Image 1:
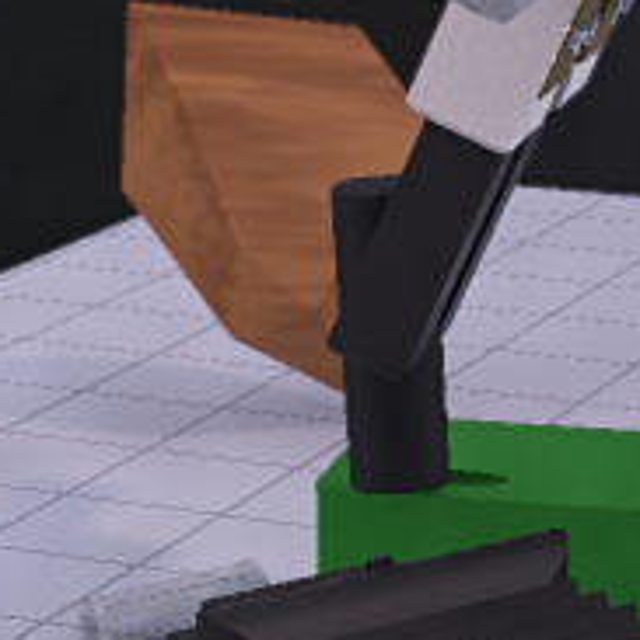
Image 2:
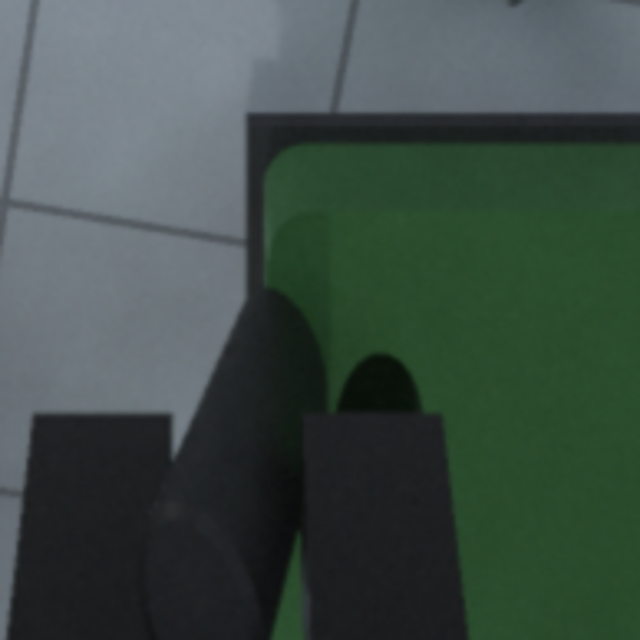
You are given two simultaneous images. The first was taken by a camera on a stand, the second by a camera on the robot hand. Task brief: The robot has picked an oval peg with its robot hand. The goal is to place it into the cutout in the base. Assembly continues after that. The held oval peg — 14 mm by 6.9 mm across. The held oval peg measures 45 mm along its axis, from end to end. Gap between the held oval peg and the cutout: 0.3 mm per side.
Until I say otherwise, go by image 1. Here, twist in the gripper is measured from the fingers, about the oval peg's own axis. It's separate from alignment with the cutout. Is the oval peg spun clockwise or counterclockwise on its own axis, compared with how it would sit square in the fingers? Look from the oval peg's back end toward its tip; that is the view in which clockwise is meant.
Counterclockwise
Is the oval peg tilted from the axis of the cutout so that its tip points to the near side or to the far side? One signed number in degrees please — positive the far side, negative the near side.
+7
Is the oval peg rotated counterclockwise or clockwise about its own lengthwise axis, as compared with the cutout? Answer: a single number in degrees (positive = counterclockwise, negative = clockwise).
+14
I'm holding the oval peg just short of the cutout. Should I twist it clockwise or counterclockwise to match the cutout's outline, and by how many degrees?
Clockwise, 14 degrees.
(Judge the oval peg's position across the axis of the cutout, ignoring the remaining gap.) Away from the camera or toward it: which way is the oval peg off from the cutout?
toward
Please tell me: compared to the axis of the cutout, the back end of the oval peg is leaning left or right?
Left
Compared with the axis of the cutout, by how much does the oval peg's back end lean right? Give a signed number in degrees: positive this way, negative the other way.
-3
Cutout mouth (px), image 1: (457, 477)
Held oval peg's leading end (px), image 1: (400, 486)
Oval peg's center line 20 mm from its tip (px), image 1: (392, 353)
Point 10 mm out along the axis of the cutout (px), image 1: (457, 409)
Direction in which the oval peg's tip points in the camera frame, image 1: [0.05, 0.89, 0.46]
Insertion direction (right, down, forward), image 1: [0.00, 0.94, 0.35]
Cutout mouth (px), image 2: (378, 436)
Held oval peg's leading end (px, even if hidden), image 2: (283, 366)
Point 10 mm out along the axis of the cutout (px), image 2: (388, 486)
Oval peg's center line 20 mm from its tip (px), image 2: (252, 458)
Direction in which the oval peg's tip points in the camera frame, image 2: [0.13, -0.22, 0.97]
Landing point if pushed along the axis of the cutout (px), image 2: (283, 363)
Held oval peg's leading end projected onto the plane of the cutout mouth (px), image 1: (400, 490)
